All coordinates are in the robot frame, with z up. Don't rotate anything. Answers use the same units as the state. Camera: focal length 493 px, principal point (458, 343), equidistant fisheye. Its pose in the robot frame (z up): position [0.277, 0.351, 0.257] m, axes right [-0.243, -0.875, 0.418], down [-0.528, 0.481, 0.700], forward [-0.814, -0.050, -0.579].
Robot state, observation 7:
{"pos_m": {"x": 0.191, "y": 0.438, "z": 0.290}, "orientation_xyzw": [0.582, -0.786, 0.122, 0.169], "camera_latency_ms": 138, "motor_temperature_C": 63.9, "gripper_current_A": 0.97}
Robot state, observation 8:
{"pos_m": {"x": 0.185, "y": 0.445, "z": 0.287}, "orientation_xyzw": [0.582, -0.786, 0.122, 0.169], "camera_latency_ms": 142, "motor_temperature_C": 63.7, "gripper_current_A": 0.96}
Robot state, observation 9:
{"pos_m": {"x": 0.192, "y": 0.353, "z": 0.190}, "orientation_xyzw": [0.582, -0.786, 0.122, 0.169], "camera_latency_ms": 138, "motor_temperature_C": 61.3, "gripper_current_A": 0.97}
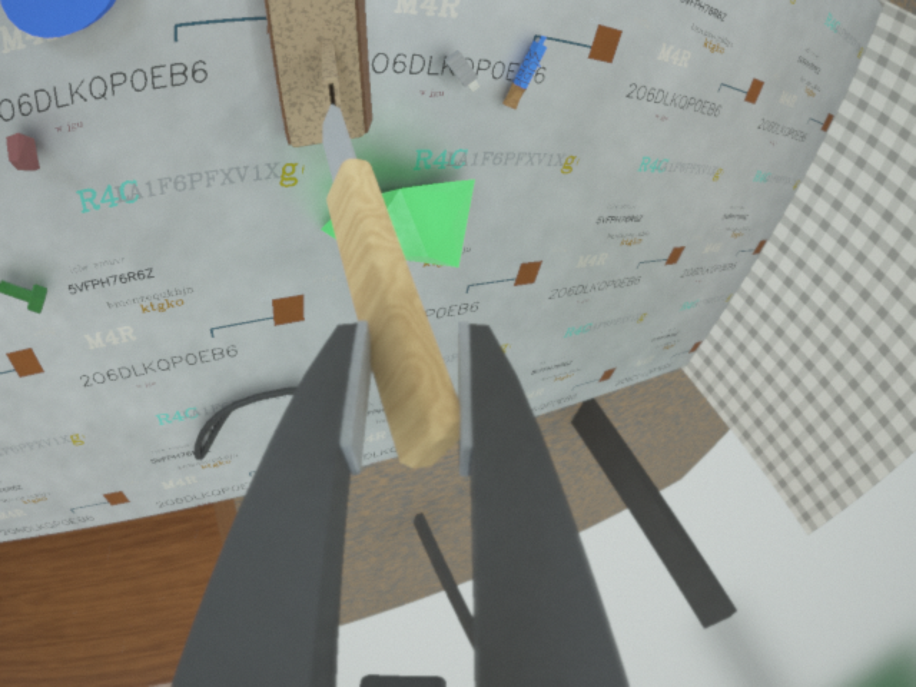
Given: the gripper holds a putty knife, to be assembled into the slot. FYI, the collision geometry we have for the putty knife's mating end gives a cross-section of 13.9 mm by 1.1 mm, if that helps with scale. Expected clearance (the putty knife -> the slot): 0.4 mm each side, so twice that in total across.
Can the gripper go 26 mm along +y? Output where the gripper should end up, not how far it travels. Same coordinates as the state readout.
{"x": 0.192, "y": 0.379, "z": 0.190}

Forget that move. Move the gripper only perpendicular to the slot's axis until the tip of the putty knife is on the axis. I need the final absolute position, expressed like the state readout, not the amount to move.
{"x": 0.191, "y": 0.351, "z": 0.190}
